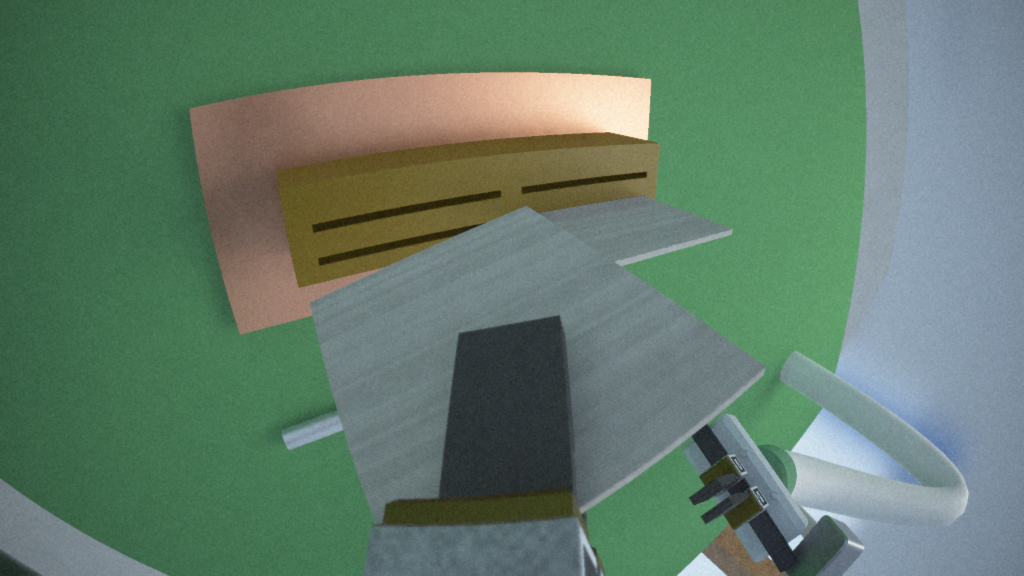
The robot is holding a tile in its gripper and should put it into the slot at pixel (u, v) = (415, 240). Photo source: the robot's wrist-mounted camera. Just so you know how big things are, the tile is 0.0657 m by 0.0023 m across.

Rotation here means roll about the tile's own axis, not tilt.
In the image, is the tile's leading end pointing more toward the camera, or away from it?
away

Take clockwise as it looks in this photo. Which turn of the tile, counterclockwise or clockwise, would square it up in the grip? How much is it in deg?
counterclockwise, 6 degrees

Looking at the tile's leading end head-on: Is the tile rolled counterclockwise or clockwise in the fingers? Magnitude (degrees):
counterclockwise, 6 degrees
